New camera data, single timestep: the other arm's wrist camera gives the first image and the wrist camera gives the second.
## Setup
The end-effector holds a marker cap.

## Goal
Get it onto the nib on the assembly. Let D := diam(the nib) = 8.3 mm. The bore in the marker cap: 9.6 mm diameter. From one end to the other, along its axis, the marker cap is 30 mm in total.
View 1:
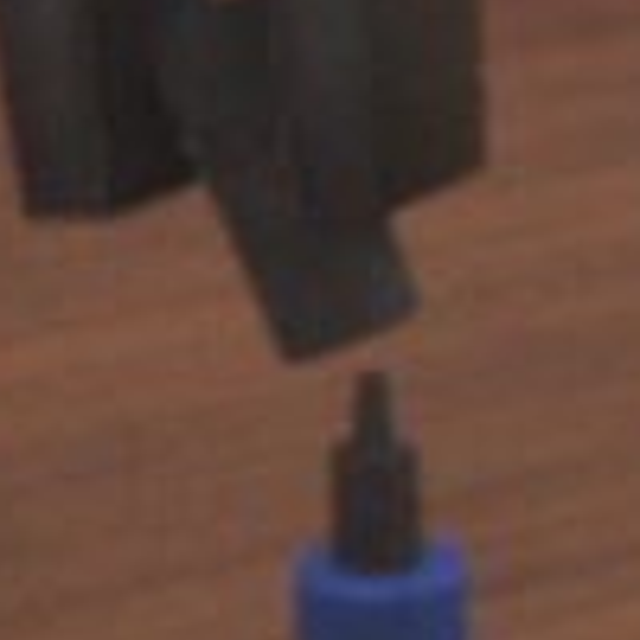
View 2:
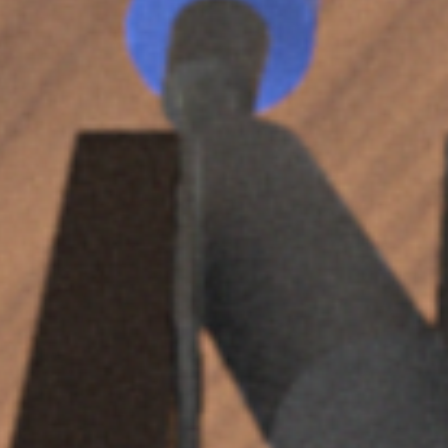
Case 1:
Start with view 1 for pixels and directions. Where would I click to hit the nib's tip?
[370, 373]

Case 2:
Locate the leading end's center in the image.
[353, 335]

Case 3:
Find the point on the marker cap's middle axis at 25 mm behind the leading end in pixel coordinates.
[236, 58]

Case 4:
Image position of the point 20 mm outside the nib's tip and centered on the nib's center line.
[360, 138]

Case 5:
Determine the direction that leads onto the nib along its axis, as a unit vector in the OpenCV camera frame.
[0.02, 0.93, 0.37]

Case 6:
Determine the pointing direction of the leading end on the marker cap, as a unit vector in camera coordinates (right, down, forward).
[0.37, 0.90, 0.24]

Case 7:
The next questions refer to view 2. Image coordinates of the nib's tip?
[199, 145]

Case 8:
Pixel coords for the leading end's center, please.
[231, 193]

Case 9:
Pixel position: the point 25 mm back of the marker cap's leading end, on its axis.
[345, 378]

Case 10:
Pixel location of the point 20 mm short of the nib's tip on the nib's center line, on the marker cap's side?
[171, 295]

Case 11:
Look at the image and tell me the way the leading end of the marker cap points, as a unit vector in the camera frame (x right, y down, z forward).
[-0.30, -0.52, 0.80]

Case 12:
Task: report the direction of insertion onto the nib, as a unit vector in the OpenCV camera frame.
[0.08, -0.56, 0.82]

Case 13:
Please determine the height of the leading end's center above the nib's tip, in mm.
2.4 mm

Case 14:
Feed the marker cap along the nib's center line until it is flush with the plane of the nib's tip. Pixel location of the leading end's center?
[234, 176]

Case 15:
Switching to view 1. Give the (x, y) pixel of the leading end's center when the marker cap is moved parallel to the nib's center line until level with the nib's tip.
[355, 362]

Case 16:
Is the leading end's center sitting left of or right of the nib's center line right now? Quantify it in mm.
left, 1.3 mm

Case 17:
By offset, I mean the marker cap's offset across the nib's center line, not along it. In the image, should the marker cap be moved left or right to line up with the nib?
Right

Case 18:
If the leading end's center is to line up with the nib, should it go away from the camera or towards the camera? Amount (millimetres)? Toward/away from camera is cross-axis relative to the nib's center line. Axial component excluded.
towards, 3.5 mm

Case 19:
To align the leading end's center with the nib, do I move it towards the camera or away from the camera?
towards

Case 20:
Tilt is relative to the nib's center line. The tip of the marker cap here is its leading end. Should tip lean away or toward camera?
away

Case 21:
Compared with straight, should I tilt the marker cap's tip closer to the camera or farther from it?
Farther from the camera.

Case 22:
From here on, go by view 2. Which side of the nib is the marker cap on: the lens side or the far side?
the far side

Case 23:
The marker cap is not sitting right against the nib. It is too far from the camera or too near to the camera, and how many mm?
Too far from the camera, by 2.2 mm.

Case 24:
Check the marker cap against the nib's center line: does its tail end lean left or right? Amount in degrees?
right, 21°

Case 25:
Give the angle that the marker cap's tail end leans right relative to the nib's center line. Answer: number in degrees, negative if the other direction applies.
+21
